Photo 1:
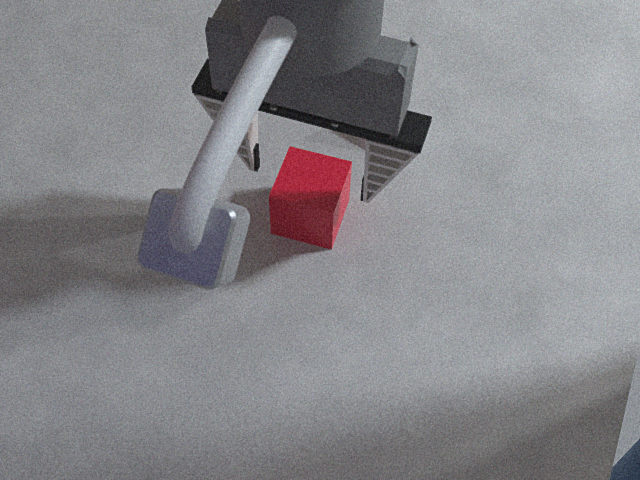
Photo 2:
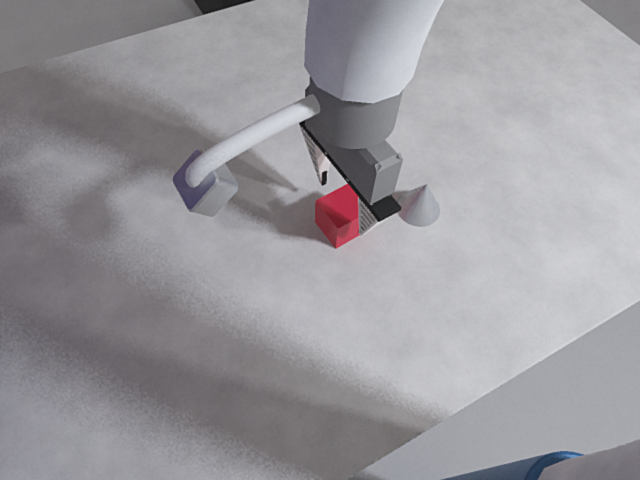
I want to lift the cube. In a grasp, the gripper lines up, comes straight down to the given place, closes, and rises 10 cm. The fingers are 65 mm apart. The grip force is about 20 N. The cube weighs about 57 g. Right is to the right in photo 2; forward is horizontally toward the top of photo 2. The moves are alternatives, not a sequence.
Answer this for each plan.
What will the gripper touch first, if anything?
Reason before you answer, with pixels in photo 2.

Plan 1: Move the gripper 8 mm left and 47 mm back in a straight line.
Path of the gripper's tip: (341, 207) to (334, 248)
Height above the table: 36 mm to 36 mm
After 19 mm, a finger hits the cube at (323, 196).
Answer: The cube

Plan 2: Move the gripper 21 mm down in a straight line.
Path of the gripper's tip: (341, 207) to (340, 219)
Height above the table: 36 mm to 15 mm
Nothing is in the way.
Answer: Nothing

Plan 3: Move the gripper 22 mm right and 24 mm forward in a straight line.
Path of the gripper's tip: (341, 207) to (362, 188)
Height above the table: 36 mm to 36 mm
Nothing is in the way.
Answer: Nothing

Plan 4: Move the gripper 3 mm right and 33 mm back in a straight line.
Path of the gripper's tip: (341, 207) to (345, 235)
Height above the table: 36 mm to 36 mm
After 16 mm, a finger hits the cube at (327, 194).
Answer: The cube

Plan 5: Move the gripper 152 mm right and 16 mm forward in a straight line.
Path of the gripper's tip: (341, 207) to (489, 196)
Height above the table: 36 mm to 36 mm
Nothing is in the way.
Answer: Nothing
